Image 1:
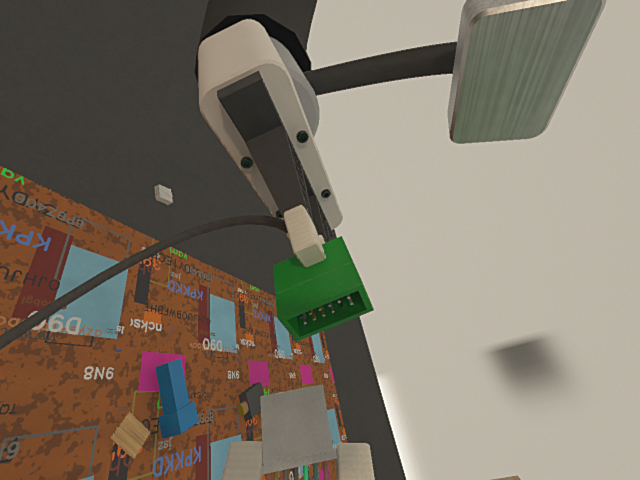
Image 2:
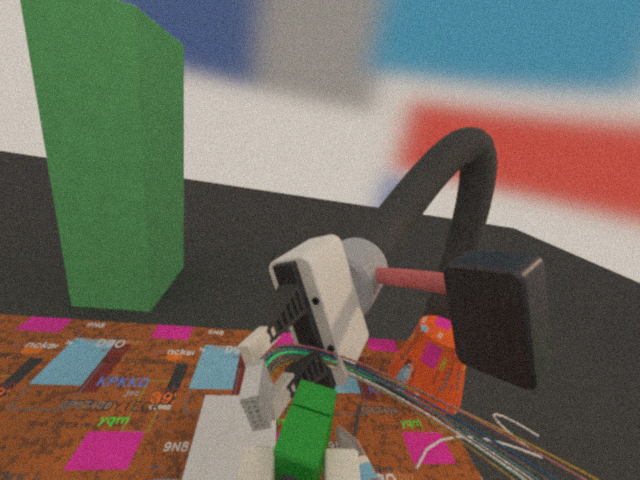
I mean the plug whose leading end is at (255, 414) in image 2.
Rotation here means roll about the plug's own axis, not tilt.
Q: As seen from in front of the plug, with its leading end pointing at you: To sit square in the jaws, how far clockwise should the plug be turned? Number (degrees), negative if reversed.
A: -4

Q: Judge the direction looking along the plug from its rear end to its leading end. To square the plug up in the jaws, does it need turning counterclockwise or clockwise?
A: clockwise
